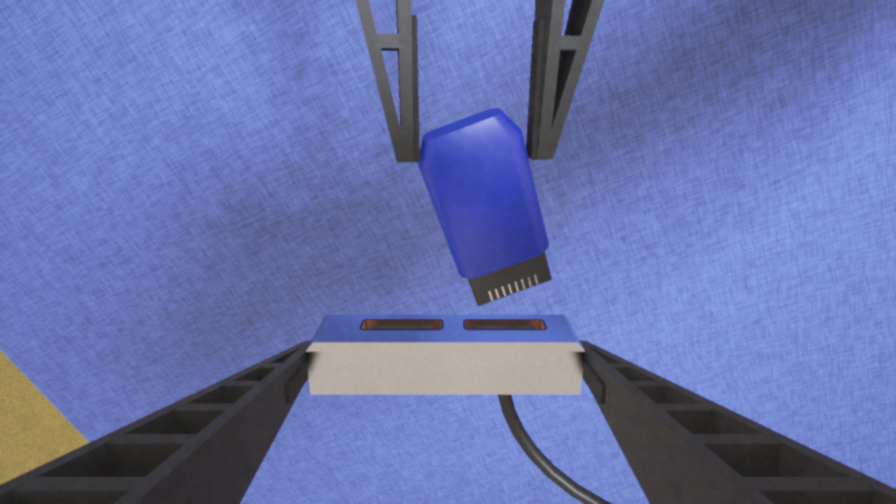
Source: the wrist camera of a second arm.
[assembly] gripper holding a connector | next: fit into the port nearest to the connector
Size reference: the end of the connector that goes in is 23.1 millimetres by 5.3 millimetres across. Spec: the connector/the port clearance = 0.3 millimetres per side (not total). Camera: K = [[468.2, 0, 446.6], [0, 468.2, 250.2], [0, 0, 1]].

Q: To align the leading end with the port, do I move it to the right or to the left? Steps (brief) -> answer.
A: Leading end at (512, 288), port at (504, 324)
Gap along the axis ≈ 11.6 mm
Pushed straight in, it lands at (511, 323)
Its miss has a component of 6.5 px to the right
Scale that way ≈ 3.34 px/mm
Offset = 6.5 / 3.34 = 1.9 mm
=> left

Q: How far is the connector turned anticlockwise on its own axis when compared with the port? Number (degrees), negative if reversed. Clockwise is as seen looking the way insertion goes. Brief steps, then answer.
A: Across its leading end, its midline runs from (475, 302) to (549, 275)
Matched to the port, that would run from (475, 299) to (551, 278)
So it's rolled about 7° anticlockwise
=> 7

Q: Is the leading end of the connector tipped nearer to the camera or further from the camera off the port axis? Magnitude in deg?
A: 14° further

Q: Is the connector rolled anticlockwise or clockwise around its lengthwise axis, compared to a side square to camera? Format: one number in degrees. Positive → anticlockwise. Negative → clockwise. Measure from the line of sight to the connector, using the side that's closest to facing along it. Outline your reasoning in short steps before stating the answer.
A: Across its leading end, its midline runs from (475, 302) to (549, 275)
Square to the camera, that would run from (475, 299) to (550, 277)
So it's rolled about 6° anticlockwise
=> 6

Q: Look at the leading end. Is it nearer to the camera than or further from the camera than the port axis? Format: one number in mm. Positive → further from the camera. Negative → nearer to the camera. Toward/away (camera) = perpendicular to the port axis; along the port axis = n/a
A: 0.7
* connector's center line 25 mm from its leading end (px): (490, 216)
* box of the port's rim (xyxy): [465, 320, 545, 329]
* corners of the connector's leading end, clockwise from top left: (474, 297), (546, 270), (552, 280), (477, 307)
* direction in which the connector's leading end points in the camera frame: [0.31, 0.82, 0.49]
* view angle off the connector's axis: 54°
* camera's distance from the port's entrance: 14.4 cm
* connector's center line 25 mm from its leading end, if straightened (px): (516, 206)
